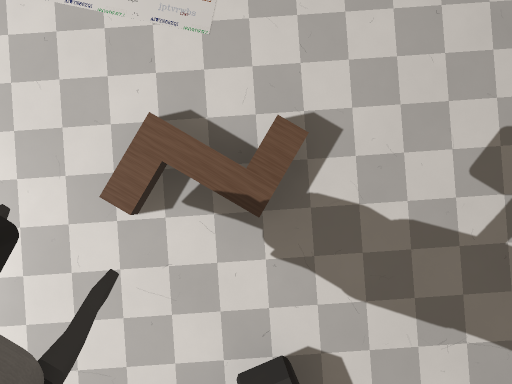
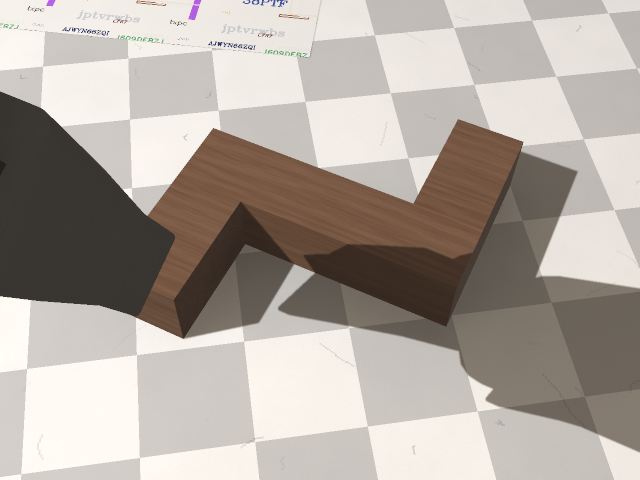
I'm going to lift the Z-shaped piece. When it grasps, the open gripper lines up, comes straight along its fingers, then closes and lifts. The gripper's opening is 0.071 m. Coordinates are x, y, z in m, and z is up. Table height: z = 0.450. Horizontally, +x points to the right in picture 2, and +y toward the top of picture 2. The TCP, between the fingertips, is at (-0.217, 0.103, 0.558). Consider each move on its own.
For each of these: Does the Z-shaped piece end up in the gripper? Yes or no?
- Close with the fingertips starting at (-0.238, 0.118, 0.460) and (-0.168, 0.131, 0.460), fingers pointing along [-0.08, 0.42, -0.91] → No
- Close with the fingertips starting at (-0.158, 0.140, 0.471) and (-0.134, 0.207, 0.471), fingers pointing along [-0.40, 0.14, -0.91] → Yes
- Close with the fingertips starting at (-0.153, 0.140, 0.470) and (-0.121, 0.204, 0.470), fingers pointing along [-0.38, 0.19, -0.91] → Yes
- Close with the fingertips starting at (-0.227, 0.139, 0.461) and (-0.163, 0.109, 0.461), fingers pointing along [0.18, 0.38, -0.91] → Yes
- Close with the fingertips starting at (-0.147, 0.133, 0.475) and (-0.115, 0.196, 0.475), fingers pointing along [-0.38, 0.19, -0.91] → Yes
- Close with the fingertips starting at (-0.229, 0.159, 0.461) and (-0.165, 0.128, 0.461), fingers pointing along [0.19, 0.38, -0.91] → Yes
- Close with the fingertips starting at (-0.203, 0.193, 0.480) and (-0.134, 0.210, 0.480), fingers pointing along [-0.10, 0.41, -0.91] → No
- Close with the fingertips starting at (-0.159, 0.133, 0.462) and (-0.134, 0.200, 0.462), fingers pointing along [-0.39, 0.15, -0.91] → Yes
